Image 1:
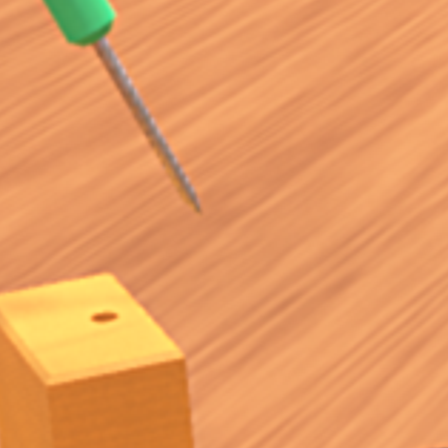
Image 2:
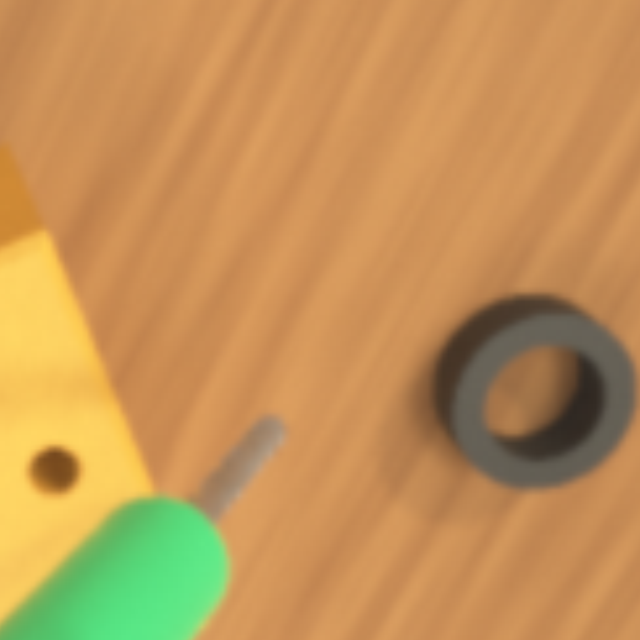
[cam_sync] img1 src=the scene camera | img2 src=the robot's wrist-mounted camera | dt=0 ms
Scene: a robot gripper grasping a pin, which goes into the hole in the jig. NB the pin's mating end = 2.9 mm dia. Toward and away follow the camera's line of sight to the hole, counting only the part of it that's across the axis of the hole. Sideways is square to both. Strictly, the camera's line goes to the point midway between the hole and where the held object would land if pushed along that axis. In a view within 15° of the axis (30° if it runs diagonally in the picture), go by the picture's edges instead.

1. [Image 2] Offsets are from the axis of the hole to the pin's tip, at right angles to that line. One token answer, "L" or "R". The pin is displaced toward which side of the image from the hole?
R
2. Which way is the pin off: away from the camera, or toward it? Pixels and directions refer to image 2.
toward
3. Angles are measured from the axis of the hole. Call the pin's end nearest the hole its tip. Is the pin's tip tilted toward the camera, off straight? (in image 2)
No.
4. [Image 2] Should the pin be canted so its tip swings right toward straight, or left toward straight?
Left
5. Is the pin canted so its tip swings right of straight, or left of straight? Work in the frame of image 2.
Right
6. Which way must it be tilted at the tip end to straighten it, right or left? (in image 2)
left
